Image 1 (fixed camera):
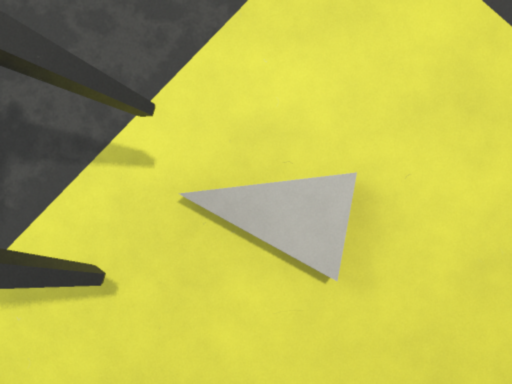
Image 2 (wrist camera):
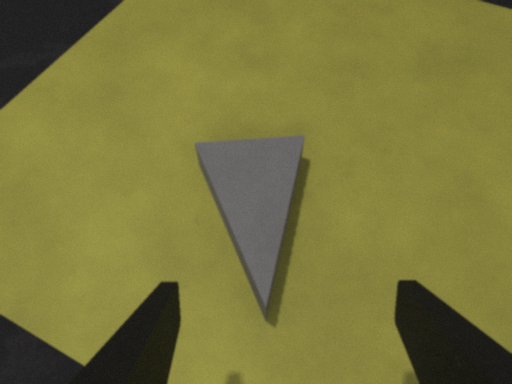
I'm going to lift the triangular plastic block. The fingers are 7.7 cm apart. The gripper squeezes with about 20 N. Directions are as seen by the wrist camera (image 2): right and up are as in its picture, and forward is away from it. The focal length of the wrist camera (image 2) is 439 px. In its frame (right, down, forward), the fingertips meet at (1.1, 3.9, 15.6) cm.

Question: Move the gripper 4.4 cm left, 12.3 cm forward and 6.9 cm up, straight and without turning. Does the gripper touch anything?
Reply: Yes.

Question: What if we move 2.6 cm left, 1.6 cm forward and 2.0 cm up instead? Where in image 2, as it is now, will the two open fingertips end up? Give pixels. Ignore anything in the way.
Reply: (121, 240) and (317, 239)
